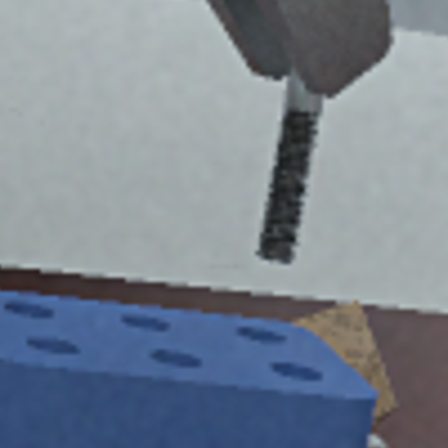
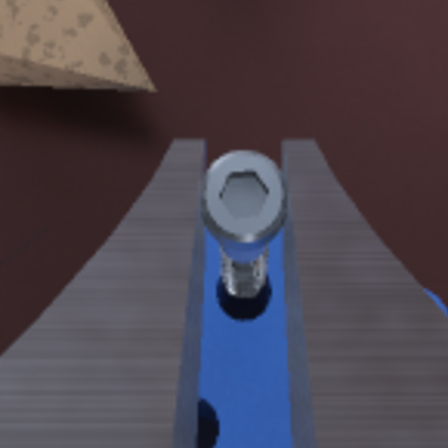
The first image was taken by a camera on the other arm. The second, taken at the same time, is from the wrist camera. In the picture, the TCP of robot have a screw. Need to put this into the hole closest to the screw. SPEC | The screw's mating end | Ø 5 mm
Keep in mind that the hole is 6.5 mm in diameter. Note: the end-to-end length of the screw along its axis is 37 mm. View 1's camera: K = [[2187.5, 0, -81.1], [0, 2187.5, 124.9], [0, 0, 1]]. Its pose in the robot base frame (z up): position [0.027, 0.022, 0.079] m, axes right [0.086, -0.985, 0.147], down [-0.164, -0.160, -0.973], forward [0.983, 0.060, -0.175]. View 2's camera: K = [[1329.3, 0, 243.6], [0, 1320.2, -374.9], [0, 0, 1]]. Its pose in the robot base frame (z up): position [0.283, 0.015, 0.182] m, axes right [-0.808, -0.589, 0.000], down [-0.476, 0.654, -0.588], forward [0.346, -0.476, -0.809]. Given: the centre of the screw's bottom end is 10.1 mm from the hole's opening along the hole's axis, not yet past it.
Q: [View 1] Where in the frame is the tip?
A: (274,258)

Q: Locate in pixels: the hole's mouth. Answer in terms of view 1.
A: (260,335)

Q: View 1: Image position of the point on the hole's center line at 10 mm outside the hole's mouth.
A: (274,259)

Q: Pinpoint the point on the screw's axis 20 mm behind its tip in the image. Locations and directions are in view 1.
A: (303,104)

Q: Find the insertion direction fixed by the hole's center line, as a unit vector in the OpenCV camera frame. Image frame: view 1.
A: [-0.15, 0.97, 0.18]

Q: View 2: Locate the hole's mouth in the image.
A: (243,290)

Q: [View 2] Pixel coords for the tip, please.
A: (244,274)

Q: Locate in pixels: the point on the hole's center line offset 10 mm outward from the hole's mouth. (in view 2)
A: (243,274)

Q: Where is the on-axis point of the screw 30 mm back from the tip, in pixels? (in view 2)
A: (244,212)

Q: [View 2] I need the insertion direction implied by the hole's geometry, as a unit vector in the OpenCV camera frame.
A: [0.00, 0.59, 0.81]

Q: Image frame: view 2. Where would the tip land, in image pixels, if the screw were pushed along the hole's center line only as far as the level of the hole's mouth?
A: (244,290)

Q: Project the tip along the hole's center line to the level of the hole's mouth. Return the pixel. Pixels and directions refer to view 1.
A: (260,335)
